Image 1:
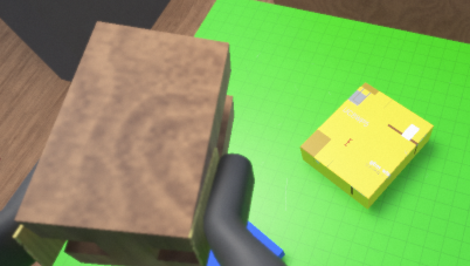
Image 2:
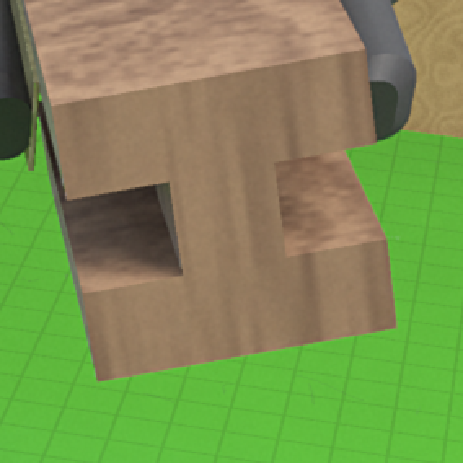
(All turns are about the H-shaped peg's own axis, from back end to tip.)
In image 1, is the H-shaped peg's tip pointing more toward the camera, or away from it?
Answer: Away

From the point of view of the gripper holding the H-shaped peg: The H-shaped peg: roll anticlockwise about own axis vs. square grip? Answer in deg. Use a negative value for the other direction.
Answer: -9
